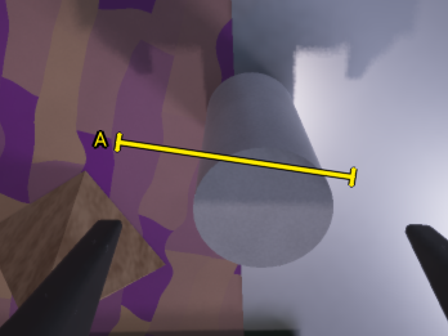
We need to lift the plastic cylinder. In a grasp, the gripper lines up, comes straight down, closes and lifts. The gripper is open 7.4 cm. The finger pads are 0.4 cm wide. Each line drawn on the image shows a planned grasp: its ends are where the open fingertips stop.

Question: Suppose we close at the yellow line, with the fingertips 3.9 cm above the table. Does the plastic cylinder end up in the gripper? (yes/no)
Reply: yes
